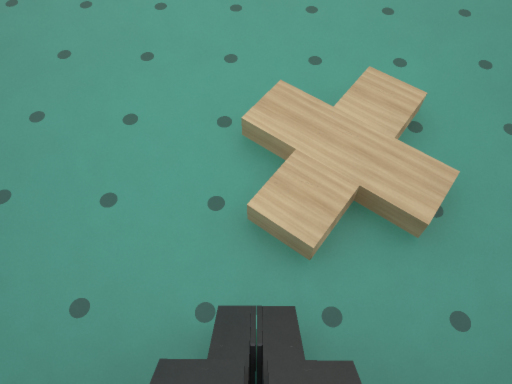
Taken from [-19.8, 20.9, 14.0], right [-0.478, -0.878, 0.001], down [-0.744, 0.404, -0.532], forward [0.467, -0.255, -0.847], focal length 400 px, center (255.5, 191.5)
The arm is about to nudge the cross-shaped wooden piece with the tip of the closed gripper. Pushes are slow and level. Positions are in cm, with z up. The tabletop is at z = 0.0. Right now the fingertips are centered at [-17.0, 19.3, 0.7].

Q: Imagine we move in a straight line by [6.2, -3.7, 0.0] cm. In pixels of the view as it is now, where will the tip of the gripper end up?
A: [264, 150]

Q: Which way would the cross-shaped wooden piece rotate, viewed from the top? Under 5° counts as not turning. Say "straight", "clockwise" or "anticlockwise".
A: clockwise
